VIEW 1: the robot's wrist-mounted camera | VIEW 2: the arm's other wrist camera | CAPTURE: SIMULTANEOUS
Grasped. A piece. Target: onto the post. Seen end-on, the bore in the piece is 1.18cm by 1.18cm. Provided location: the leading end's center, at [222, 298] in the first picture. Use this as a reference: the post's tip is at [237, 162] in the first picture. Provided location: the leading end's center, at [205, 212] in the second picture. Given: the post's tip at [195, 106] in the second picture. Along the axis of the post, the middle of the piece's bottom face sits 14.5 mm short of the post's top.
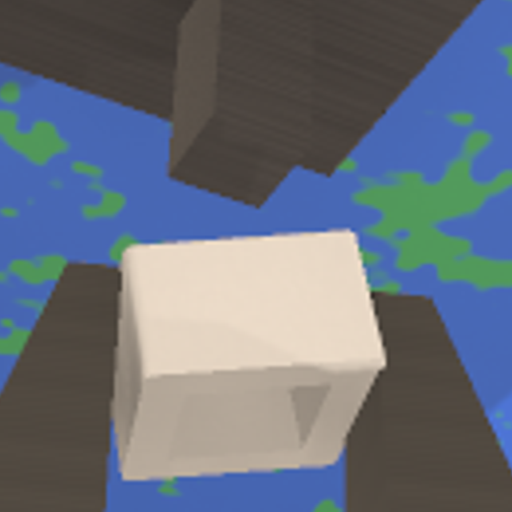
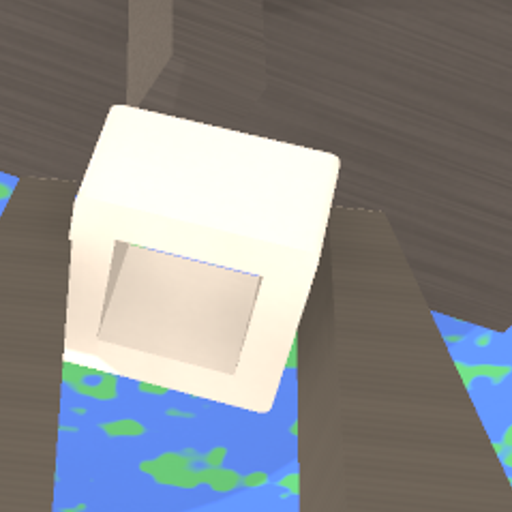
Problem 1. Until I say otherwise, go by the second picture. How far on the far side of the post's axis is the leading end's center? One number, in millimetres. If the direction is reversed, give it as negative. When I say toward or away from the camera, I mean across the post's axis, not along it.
-1

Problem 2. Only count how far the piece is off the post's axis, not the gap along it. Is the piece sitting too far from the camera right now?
No

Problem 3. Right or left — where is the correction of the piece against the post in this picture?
Left

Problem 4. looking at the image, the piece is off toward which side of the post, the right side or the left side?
the right side

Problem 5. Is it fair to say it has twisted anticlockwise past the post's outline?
Yes

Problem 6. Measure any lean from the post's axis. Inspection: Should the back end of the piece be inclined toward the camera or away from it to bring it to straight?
The back end should be inclined 7° away from the camera.

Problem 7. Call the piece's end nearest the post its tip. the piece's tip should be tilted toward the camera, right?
yes

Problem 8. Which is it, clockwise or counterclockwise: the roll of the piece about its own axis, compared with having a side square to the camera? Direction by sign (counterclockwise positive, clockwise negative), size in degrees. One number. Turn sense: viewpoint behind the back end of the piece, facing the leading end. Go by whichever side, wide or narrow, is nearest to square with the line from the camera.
2
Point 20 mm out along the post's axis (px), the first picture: [227, 342]
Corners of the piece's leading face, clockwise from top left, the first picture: [123, 243], [357, 227], [308, 345], [102, 361]
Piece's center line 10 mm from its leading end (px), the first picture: [241, 399]
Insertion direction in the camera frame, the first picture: [0.13, -0.85, 0.52]
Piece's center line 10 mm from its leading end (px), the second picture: [182, 290]
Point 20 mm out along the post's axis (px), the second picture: [197, 269]
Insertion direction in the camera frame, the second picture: [0.10, -0.79, 0.60]
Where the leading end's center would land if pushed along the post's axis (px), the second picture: [203, 96]
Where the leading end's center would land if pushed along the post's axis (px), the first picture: [229, 171]
